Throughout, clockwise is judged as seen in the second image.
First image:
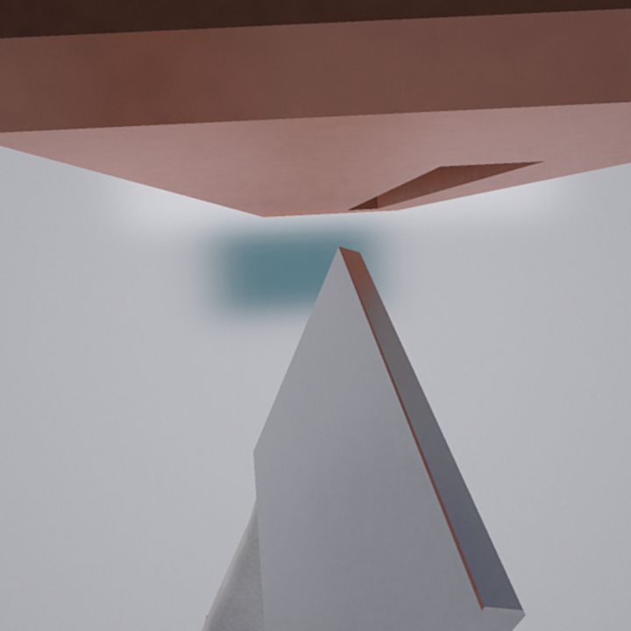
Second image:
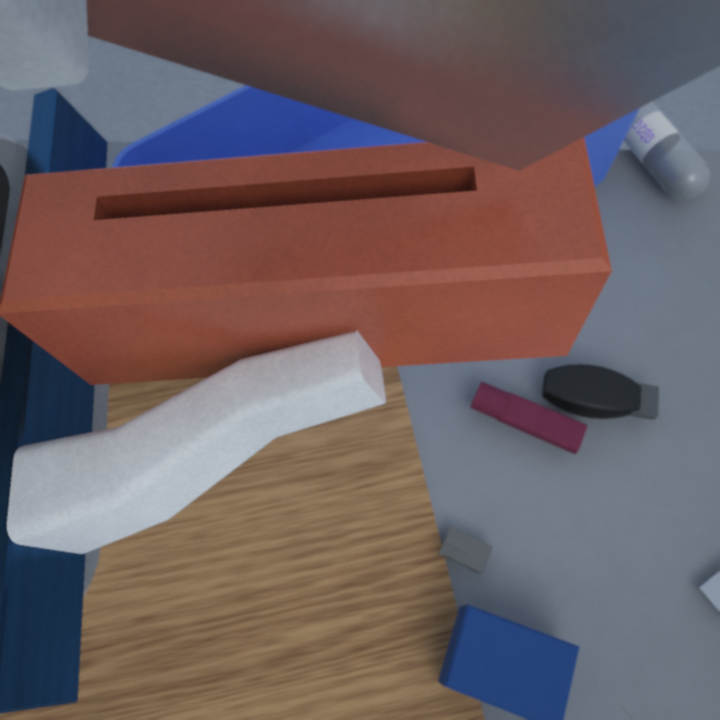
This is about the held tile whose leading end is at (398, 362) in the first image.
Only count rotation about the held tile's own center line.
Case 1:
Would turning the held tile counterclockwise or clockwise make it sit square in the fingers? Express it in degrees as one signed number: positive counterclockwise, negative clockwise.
+15

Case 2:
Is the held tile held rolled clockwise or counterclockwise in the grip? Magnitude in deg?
15 deg clockwise
